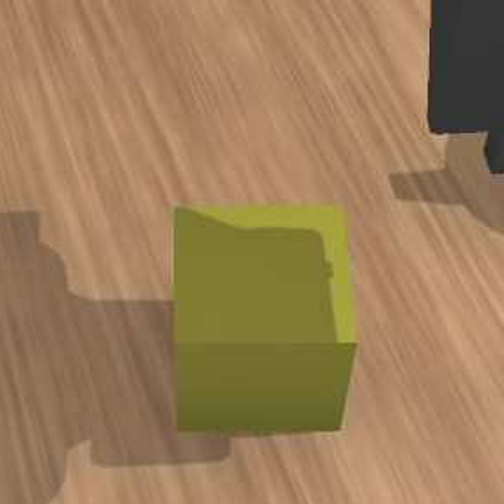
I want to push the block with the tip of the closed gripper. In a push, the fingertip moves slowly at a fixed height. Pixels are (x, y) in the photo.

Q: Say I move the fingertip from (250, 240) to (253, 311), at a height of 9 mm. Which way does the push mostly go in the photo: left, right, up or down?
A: down

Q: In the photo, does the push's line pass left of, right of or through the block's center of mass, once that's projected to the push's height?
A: Through it

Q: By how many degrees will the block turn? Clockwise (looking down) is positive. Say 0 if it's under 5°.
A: 0
